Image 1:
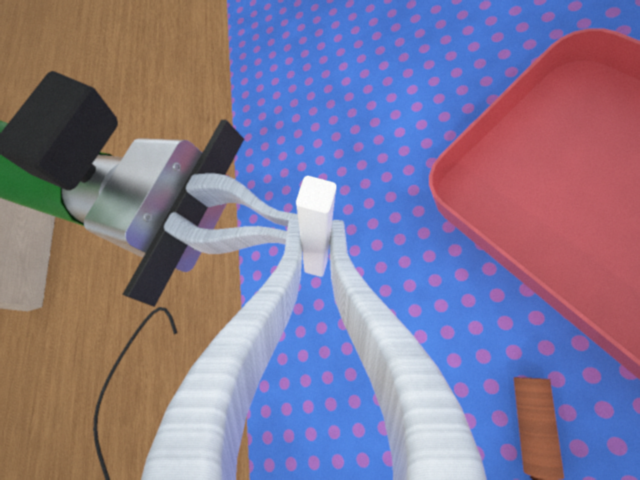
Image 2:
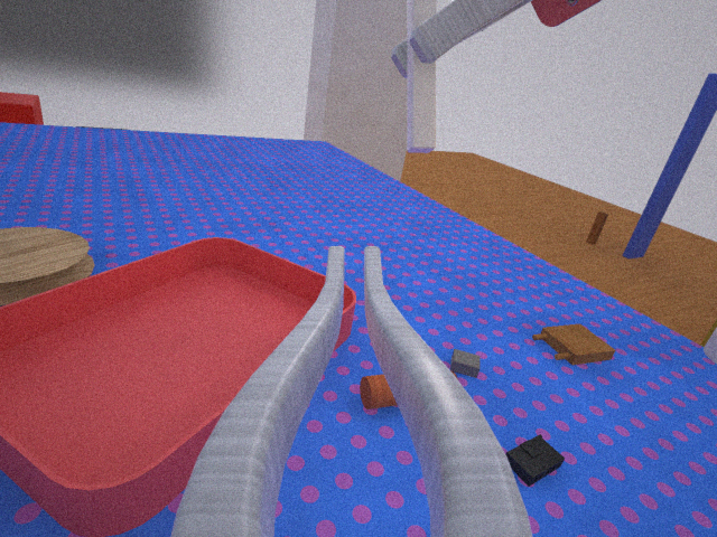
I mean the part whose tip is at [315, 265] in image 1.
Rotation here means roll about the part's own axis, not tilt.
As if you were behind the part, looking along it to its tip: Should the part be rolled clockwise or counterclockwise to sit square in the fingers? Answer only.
counterclockwise
